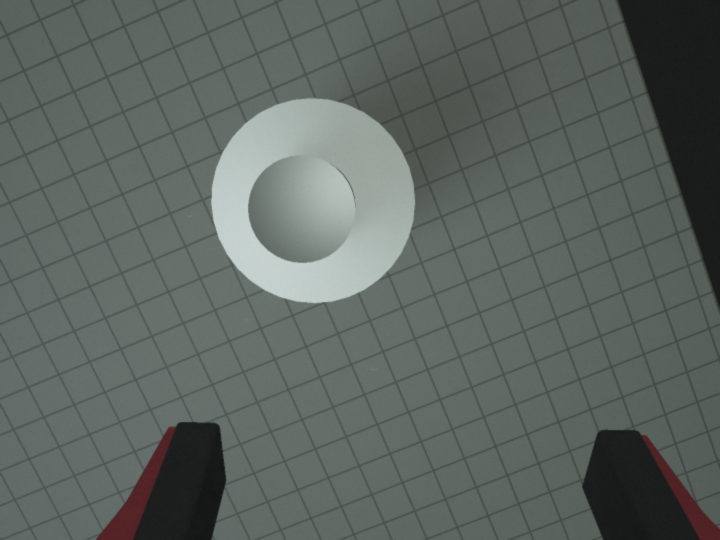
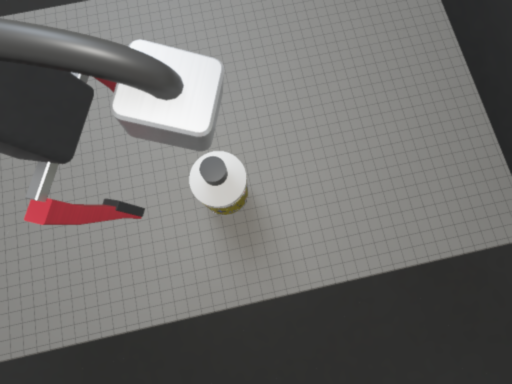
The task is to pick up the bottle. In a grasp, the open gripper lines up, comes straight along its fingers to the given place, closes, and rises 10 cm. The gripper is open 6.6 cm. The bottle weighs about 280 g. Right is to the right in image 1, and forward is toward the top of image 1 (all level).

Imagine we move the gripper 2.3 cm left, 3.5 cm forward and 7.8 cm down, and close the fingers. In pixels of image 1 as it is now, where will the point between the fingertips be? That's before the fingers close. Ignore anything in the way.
(310, 226)

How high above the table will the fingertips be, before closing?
11.7 cm

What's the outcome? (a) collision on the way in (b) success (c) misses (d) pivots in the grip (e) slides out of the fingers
b
